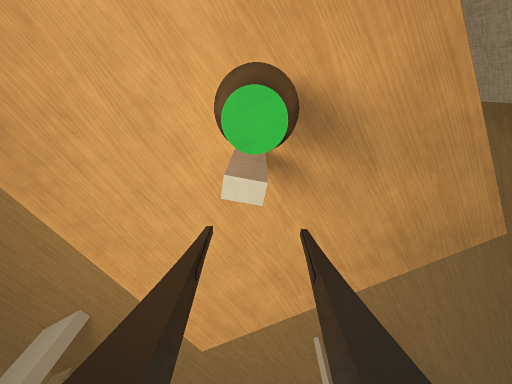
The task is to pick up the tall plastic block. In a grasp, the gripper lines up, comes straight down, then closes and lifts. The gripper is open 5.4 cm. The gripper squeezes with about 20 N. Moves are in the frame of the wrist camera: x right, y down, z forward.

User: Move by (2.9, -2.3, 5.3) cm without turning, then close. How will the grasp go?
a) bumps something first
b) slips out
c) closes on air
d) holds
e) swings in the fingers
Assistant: a

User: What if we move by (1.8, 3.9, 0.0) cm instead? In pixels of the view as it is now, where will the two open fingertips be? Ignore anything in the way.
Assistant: (241, 291) and (328, 294)

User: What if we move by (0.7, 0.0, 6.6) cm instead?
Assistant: (234, 217) and (293, 218)

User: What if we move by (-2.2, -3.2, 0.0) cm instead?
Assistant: (177, 178) and (264, 180)

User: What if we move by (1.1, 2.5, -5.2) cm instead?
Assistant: (214, 318) and (356, 322)

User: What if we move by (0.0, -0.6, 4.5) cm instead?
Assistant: (223, 212) and (289, 214)

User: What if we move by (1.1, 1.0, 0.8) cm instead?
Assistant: (232, 242) and (314, 244)

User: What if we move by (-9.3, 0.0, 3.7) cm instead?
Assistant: (104, 221) and (172, 223)

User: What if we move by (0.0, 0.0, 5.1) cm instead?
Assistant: (224, 219) and (288, 221)
